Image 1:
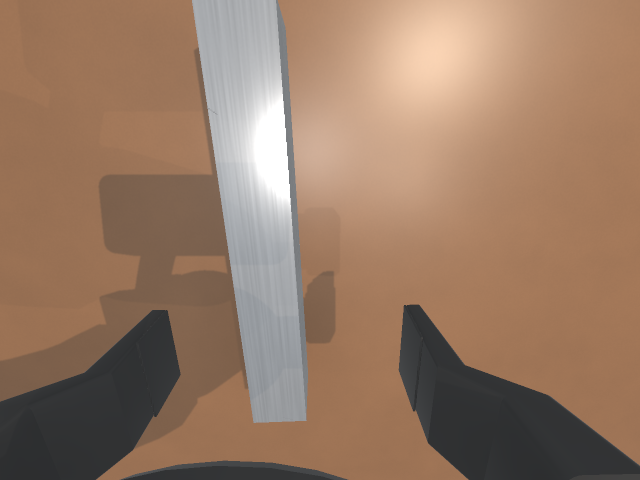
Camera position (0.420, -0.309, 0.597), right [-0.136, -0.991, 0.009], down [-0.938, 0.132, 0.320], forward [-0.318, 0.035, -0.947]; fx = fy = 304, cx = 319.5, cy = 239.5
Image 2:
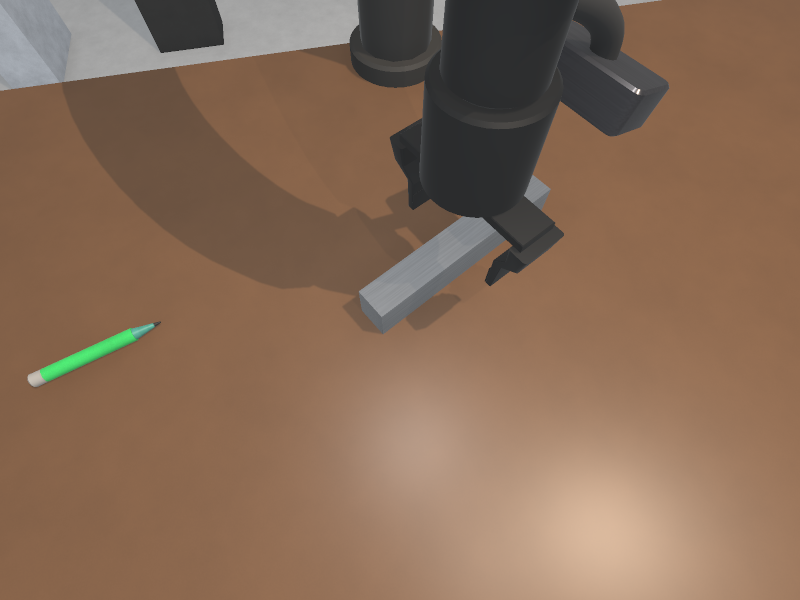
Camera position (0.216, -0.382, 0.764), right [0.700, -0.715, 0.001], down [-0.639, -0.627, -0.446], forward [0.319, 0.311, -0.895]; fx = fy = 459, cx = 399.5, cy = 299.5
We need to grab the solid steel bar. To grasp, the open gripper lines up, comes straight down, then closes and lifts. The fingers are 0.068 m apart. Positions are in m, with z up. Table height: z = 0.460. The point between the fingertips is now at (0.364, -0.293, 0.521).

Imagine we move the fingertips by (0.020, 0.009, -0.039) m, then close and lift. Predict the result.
It's held firmly, and lifts cleanly.

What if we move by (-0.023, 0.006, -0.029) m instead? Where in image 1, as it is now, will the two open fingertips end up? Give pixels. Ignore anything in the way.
(207, 346) and (372, 342)

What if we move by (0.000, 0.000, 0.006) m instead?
(165, 357) and (406, 352)
